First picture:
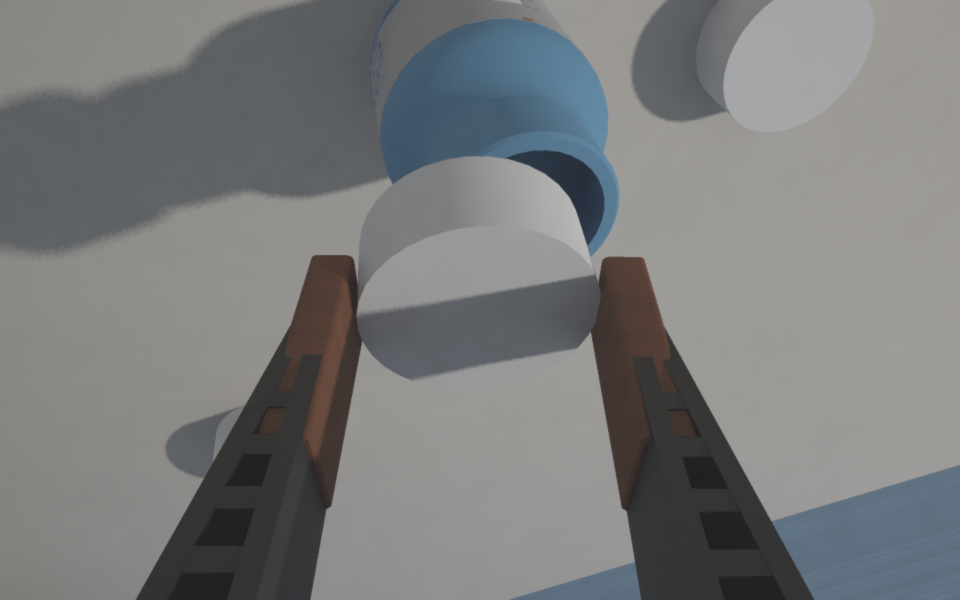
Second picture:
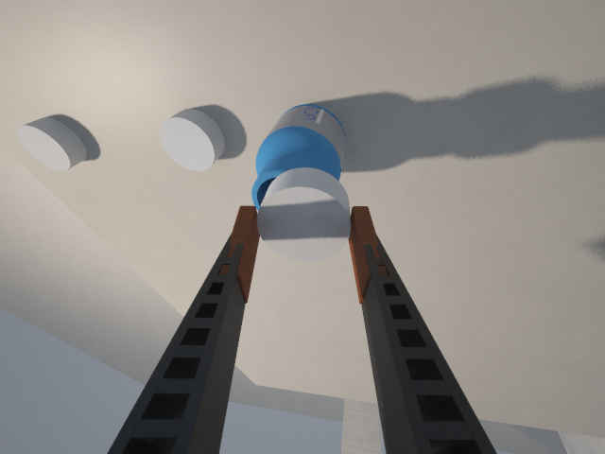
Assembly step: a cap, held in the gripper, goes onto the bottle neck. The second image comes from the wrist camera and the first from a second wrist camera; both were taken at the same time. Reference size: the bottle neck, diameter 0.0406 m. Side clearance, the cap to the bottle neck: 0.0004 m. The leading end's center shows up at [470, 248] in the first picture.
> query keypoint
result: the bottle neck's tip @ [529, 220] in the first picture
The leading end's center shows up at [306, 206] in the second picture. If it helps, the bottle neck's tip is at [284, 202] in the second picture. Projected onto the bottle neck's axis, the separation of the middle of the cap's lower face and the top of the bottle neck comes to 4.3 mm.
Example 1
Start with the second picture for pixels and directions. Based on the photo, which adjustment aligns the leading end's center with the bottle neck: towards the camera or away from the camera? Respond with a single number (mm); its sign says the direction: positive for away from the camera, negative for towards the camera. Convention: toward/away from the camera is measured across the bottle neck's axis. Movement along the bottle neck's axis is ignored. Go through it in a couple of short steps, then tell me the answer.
The second picture: leading end at [306, 206], bottle neck at [284, 202]
The first picture: leading end at [470, 248], bottle neck at [529, 220]
Let g be the gap along the axis, d the offset away from the second picture's camera, and s the offset to the right in the second picture
s ≈ 12.4 mm
In the second picture it looks -2.6 mm out along the axis: 0.65 g + 0.76 d - 0.05 s = -2.6
In the first picture it looks 0.4 mm out along the axis: 0.62 g - 0.62 d - 0.48 s = 0.4
Solving: g = 4.1 mm, d = -6.1 mm
So: 6.1

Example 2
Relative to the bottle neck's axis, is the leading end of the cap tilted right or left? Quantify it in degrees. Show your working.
Leading end at [306, 206]
10 mm back along its center line: [304, 216]
If it were straight, that would be at [303, 217]
The difference has a component of 1.1 px right
At about 1.92 px/mm, that's 1.1 / 1.92 = 0.6 mm
Its tail end leans asin(0.6 / 10) = 3° that way, so its leading end points left
So: Left, 3 degrees

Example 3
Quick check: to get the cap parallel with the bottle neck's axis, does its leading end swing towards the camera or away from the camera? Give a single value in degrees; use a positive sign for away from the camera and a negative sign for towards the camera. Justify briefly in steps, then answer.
Leading end at [306, 206]
10 mm back along its center line: [304, 216]
If it were straight, that would be at [303, 217]
The difference has a component of 1.5 px towards the camera
At about 1.43 px/mm, that's 1.5 / 1.43 = 1.0 mm
Its tail end leans asin(1.0 / 10) = 6° that way, so its leading end points away from the camera
So: -6

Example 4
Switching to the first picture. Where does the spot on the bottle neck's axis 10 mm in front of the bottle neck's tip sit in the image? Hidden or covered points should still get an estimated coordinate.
[541, 248]

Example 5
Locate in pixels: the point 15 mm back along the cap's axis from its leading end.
[477, 300]

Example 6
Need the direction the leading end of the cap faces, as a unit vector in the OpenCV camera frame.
[-0.10, -0.73, 0.67]

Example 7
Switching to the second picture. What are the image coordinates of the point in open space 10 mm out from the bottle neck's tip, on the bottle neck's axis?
[280, 213]

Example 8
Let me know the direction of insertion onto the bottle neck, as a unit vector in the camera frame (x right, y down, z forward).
[0.19, -0.67, 0.72]

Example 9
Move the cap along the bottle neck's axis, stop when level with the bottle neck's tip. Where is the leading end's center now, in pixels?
[308, 201]

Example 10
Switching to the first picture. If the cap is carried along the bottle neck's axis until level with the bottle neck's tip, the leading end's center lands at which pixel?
[467, 236]
